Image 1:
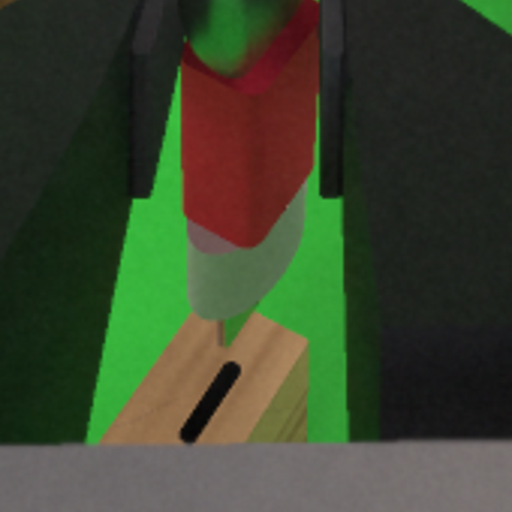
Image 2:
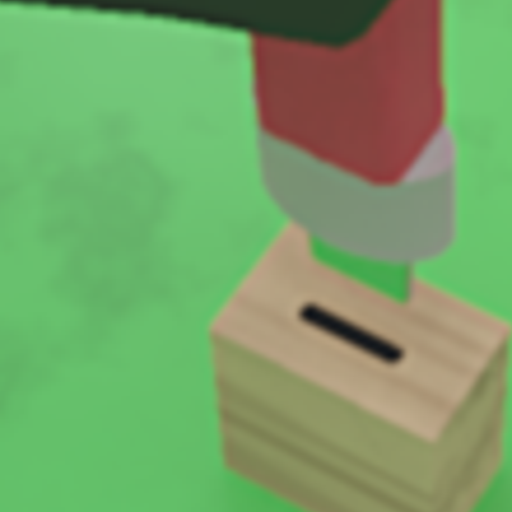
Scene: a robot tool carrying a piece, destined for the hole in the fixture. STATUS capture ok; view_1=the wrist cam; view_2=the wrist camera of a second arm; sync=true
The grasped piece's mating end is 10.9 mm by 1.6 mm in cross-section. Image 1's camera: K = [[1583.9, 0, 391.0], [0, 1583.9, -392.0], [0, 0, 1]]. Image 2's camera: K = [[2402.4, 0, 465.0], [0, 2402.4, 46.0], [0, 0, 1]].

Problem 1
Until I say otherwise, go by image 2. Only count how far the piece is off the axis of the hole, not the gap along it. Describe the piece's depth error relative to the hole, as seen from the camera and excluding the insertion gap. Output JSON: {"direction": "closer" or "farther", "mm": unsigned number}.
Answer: {"direction": "closer", "mm": 4.5}
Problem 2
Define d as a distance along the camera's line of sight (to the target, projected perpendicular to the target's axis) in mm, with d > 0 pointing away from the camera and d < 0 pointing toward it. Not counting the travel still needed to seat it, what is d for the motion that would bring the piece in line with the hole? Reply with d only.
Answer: 4.5
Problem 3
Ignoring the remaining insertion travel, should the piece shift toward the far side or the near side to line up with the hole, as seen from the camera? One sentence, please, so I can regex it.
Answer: It should shift toward the far side.
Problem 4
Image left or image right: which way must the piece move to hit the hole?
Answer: Image left
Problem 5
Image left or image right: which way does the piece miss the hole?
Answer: Image right
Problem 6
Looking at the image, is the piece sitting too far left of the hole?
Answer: No
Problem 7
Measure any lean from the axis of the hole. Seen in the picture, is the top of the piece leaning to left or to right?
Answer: left
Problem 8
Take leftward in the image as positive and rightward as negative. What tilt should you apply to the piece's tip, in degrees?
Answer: 2°
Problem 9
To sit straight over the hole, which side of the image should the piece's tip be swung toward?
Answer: Left
